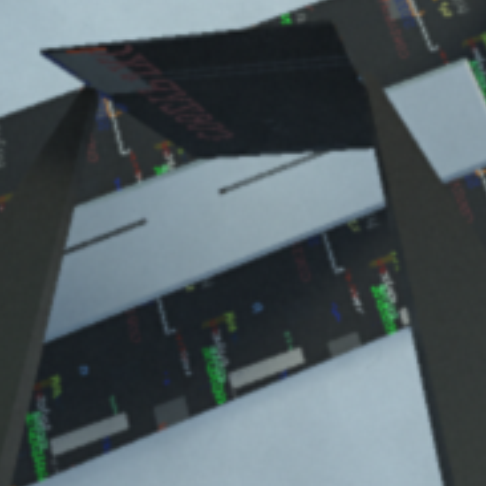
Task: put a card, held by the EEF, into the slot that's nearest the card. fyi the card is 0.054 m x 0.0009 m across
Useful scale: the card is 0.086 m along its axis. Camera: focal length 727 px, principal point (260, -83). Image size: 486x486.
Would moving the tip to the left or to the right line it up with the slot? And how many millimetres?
right, 4.1 mm

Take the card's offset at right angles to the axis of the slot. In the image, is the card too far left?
Yes

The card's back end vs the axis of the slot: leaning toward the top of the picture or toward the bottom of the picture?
up

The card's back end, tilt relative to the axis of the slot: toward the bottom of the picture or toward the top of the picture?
up

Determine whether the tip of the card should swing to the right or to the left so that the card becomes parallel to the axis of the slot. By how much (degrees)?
left, 15°

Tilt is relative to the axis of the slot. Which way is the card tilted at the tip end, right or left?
Right

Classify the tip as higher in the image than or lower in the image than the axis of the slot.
higher

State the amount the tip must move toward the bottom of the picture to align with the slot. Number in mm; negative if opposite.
+1.5

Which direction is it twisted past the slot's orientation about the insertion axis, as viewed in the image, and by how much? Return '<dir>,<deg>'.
clockwise,19

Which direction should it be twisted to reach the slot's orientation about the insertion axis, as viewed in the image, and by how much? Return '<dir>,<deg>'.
counterclockwise,19

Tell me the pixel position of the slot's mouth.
(301, 160)

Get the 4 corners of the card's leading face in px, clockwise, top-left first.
(201, 156), (386, 144), (386, 148), (201, 159)

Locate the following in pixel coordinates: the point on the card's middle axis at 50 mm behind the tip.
(238, 98)

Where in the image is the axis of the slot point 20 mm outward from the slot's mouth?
(304, 159)

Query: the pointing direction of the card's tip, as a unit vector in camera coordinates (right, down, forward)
[0.26, 0.50, 0.83]

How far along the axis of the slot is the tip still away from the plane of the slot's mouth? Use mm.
Hard to tell from nearly end-on: probably 25 to 50 mm. A side view would help.

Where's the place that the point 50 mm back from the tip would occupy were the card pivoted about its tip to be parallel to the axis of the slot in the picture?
(298, 145)

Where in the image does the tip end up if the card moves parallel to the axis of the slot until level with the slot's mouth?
(288, 155)

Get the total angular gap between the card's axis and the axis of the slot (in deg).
19°
